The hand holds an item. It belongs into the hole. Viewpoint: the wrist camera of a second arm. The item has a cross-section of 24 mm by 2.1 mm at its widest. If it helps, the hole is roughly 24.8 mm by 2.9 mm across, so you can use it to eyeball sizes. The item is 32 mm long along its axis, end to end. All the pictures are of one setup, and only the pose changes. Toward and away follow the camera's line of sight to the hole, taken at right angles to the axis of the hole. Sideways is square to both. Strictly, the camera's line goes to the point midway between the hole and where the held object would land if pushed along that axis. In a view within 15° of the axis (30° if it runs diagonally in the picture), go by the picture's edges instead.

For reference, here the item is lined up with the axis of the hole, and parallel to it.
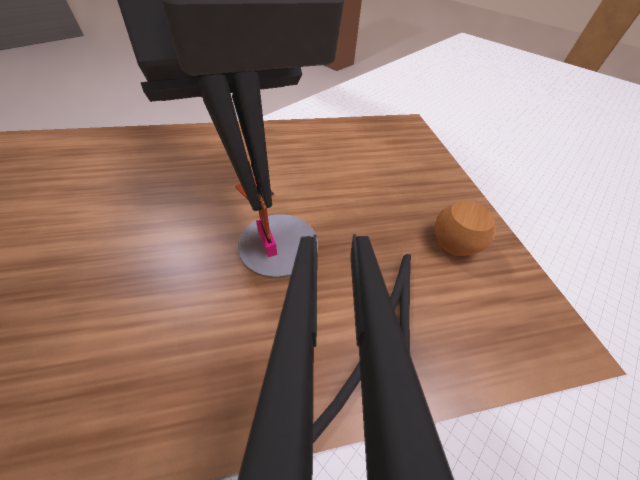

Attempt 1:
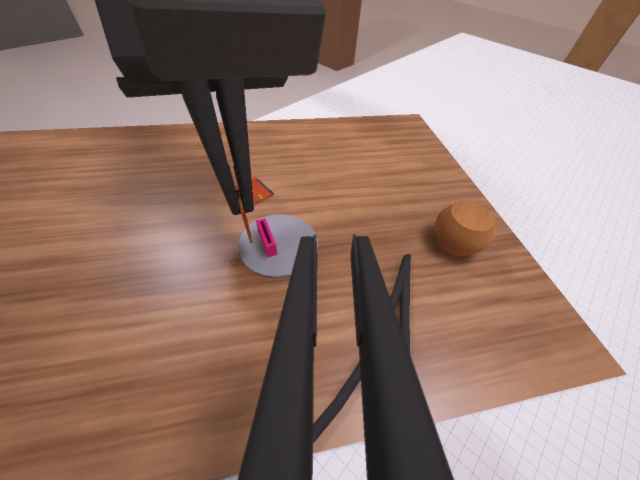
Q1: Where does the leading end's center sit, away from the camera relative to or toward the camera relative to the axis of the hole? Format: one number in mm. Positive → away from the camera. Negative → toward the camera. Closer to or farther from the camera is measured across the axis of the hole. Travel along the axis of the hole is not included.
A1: -2
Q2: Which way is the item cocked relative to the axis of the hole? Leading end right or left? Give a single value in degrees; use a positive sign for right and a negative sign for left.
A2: 3
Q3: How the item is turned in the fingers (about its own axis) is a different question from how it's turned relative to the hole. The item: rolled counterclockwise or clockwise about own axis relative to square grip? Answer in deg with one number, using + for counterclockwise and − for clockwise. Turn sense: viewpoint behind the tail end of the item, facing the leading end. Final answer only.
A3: -4
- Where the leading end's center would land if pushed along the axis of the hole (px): (250, 236)

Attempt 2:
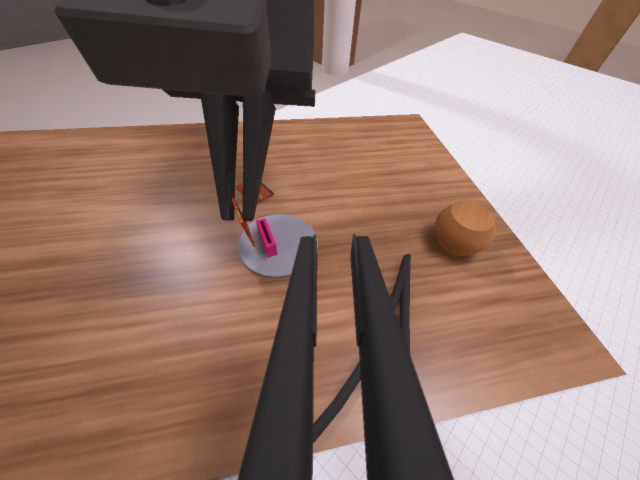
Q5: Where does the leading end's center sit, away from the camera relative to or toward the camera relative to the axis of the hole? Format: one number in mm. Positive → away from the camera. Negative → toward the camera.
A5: -2
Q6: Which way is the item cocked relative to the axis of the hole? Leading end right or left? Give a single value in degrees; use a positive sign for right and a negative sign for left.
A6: 9
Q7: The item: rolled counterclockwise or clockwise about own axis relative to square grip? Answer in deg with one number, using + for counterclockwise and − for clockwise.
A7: 26
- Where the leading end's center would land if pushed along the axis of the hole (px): (250, 235)

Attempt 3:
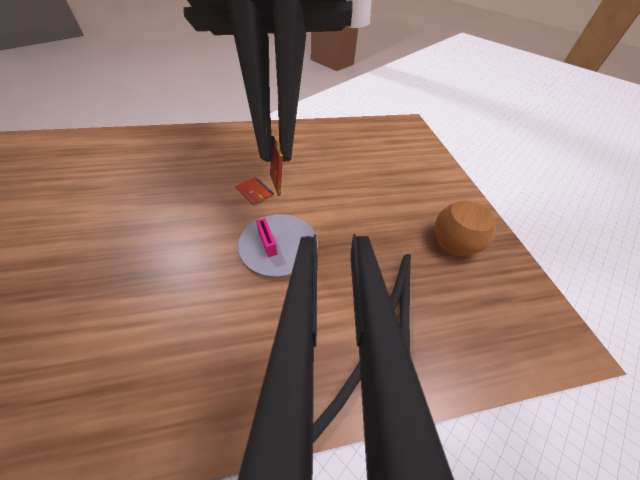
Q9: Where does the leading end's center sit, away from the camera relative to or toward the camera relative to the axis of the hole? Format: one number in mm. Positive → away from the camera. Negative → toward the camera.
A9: 11
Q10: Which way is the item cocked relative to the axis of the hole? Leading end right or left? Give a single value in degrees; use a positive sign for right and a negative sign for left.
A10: -6
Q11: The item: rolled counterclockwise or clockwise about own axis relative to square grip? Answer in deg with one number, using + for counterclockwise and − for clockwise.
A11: 21
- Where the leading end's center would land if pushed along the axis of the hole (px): (278, 219)

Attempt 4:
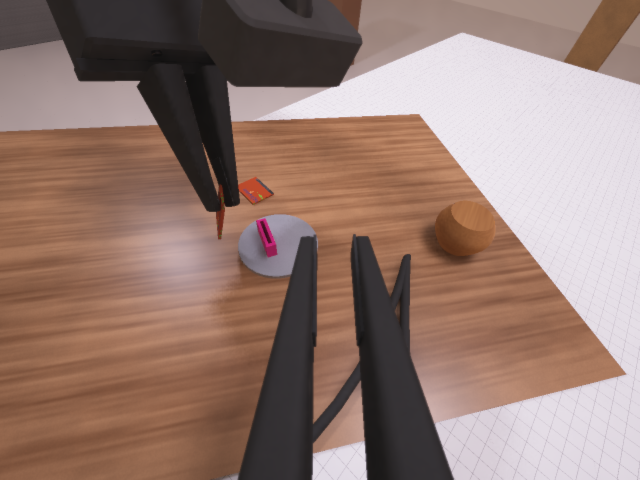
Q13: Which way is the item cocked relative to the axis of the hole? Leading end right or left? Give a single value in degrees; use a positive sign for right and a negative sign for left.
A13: -16
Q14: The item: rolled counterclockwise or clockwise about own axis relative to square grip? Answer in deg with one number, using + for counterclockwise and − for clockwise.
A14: -26
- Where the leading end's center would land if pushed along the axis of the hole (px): (220, 234)

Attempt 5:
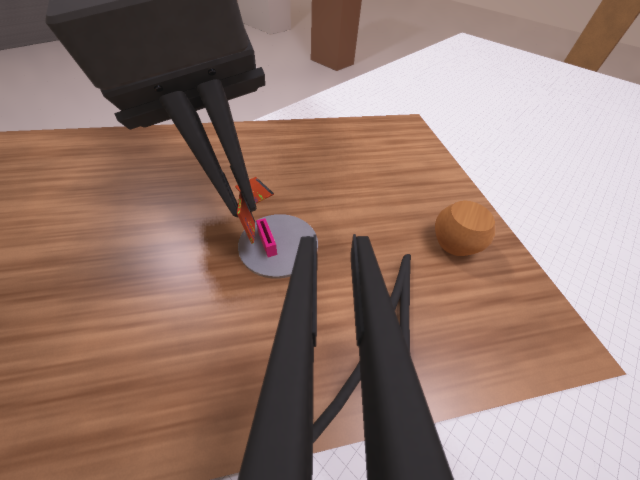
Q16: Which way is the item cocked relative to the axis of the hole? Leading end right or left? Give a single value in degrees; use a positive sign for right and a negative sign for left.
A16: 9
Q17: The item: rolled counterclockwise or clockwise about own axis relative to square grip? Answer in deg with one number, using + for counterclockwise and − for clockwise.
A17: -16
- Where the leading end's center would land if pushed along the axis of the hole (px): (253, 233)
